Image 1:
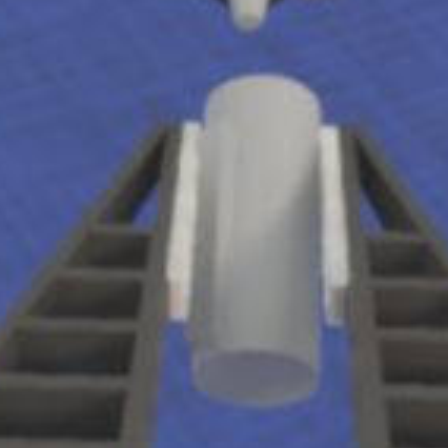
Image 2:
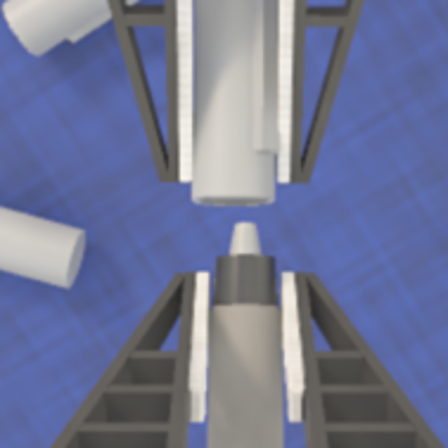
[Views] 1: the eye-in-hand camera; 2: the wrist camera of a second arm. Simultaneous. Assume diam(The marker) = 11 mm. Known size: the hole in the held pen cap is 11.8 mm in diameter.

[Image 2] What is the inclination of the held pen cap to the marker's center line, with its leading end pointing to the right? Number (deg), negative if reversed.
0

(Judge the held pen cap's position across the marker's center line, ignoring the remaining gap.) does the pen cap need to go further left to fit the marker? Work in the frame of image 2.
no

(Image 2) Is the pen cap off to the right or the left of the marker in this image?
The left

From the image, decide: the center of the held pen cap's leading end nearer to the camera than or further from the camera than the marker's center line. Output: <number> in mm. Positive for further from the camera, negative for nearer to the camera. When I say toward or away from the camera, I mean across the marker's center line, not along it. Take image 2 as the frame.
10.9

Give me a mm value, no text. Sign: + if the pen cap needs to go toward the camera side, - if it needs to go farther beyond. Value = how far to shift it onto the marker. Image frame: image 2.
10.9
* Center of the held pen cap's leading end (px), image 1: [262, 108]
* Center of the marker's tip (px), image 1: [248, 21]
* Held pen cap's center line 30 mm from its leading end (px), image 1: [257, 318]
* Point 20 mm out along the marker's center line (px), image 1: [245, 160]
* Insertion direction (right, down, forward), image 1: [0.01, -0.83, 0.56]
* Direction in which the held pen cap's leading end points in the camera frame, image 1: [0.02, -0.80, 0.59]
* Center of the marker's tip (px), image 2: [245, 224]
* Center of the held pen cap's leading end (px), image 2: [233, 201]
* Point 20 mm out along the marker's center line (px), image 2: [245, 106]
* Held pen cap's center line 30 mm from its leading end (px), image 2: [234, 33]
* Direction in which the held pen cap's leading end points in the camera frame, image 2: [-0.01, 1.00, -0.09]
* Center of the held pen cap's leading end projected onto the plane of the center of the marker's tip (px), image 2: [233, 233]
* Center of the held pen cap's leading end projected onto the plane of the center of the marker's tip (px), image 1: [263, 72]

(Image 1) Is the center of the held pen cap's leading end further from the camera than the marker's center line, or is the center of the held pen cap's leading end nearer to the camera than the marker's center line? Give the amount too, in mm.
Further, 10.9 mm
